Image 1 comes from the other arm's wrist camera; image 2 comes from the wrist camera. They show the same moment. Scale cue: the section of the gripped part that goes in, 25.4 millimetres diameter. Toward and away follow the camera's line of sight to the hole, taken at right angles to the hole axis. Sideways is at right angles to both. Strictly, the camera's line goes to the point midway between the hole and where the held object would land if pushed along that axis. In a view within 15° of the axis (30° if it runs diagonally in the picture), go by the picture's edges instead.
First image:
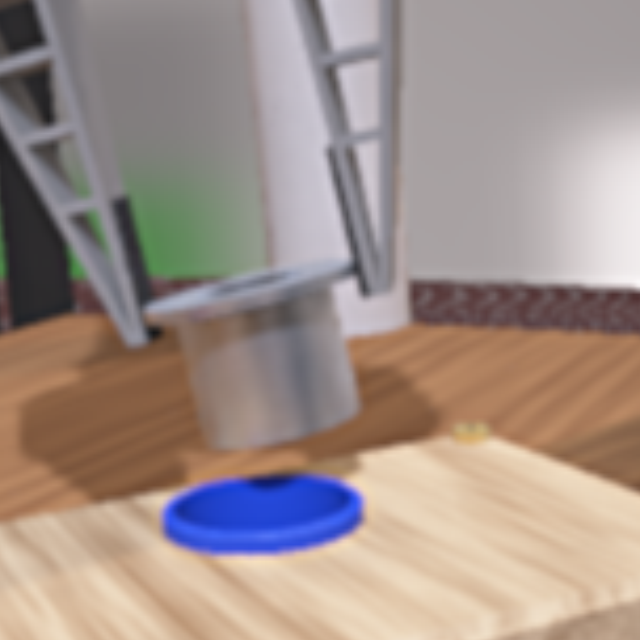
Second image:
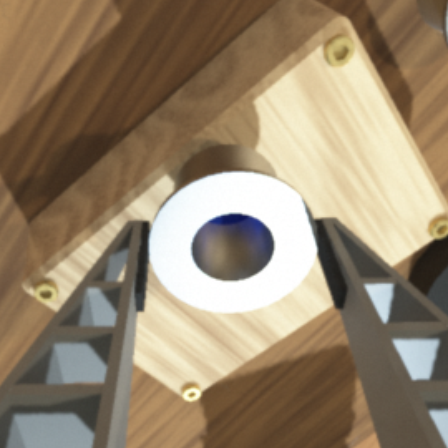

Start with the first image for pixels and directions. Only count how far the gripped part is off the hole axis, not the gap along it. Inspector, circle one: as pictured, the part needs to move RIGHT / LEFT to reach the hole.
Left

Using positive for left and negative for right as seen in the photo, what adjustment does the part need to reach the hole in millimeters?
+4 mm

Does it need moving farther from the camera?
No.

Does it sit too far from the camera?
Yes.

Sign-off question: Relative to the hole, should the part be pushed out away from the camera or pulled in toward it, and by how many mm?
In toward the camera, 17 mm

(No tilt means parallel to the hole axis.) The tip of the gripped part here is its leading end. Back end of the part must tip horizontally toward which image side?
Right

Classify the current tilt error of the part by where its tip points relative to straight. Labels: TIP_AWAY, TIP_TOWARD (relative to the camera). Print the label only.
TIP_TOWARD

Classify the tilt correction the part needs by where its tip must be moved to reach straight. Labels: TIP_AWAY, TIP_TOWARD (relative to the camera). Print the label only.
TIP_AWAY

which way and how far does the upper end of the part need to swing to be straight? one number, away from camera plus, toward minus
-3°
